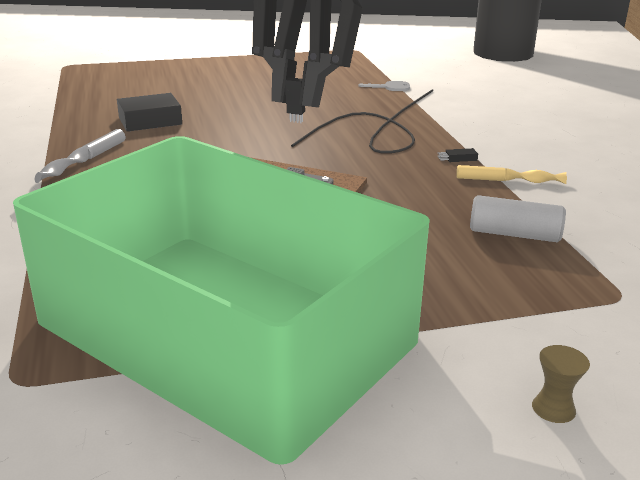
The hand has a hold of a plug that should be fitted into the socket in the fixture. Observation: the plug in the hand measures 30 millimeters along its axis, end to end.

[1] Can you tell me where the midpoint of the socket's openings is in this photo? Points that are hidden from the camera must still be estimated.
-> (294, 169)
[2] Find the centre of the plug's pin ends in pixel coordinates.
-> (296, 121)
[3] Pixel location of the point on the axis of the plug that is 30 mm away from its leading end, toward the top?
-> (294, 79)
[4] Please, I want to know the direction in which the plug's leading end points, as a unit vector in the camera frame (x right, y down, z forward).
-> [0.03, 0.84, 0.54]
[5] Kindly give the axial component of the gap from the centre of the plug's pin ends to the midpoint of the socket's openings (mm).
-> 34.2 mm
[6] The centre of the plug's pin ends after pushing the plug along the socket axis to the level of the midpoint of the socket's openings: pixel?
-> (296, 168)
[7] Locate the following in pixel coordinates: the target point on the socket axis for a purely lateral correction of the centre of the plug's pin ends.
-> (294, 123)
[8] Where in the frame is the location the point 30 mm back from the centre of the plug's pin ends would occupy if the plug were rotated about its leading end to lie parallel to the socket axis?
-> (296, 78)
